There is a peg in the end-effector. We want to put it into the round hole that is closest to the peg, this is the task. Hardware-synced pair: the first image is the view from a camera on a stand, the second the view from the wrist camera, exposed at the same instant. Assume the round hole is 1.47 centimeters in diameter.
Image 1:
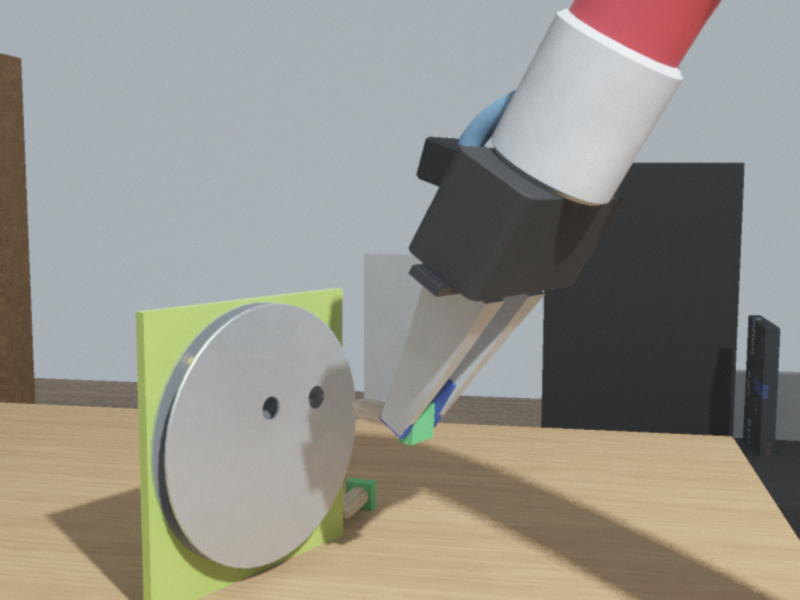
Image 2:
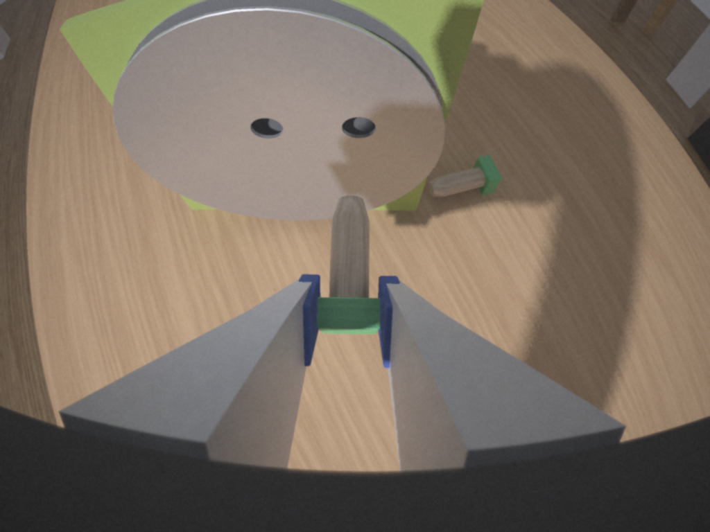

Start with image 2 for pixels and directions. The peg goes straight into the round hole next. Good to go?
No. Swing the peg's tail end 3° to the near side, pivoting on its tip. Move the peg 2.6 mm right and 1.2 mm to the near side. Then push it straight in.

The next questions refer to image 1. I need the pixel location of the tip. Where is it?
(356, 407)

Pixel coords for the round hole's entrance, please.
(316, 397)

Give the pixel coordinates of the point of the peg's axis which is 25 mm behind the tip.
(389, 415)

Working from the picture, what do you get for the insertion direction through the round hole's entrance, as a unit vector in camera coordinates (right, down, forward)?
[-0.80, -0.07, 0.60]

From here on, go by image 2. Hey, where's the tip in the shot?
(350, 200)

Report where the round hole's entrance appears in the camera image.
(358, 127)

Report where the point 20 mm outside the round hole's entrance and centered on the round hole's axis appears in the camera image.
(358, 166)

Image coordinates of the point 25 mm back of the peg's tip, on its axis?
(349, 263)

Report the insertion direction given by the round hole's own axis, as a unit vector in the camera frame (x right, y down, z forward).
[0.02, -0.95, 0.31]

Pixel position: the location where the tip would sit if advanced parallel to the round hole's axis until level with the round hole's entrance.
(352, 129)

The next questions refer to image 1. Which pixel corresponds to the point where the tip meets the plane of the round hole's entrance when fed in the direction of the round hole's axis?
(313, 399)

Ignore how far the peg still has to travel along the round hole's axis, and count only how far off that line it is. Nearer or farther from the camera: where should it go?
farther

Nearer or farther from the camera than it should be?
nearer
